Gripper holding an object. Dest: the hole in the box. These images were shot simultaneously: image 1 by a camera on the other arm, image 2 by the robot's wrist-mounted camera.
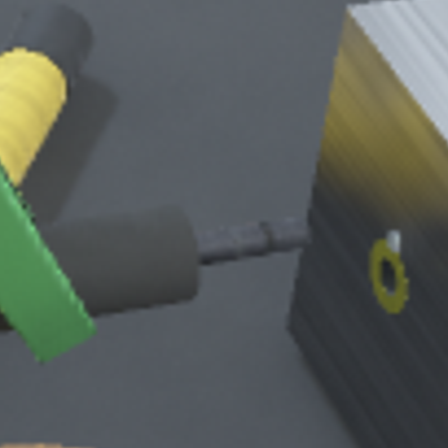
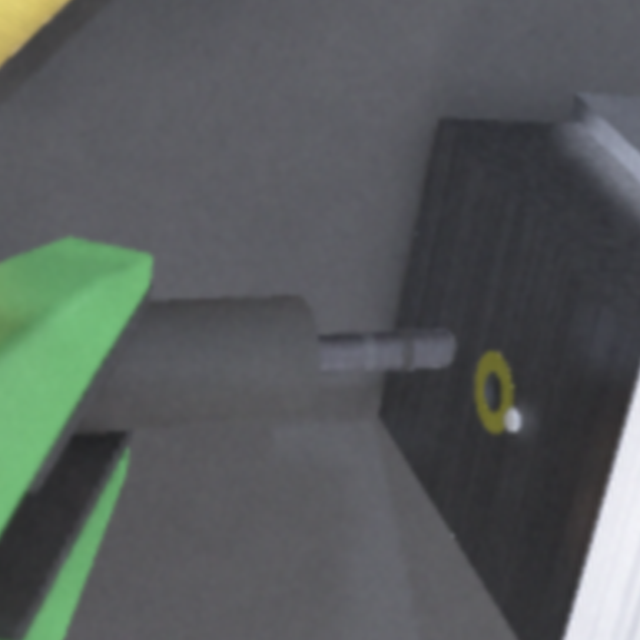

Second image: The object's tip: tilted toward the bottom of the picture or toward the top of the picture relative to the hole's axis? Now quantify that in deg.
0 deg

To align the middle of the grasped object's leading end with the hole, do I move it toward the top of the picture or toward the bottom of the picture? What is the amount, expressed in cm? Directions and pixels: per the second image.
0.45 cm down

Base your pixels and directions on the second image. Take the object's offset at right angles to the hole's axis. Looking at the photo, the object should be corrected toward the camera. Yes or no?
No
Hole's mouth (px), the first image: [388, 276]
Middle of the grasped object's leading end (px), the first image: [304, 232]
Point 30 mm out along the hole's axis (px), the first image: [119, 321]
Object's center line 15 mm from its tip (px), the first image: [171, 254]
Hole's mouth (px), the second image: [493, 392]
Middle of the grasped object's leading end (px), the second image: [449, 347]
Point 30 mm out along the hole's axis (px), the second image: [173, 416]
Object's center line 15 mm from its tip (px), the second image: [287, 356]
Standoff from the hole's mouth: 0.67 cm
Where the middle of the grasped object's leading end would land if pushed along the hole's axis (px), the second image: [516, 343]
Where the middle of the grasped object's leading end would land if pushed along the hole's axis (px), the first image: [363, 222]

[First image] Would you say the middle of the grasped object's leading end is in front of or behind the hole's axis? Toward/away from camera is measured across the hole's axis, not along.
Behind
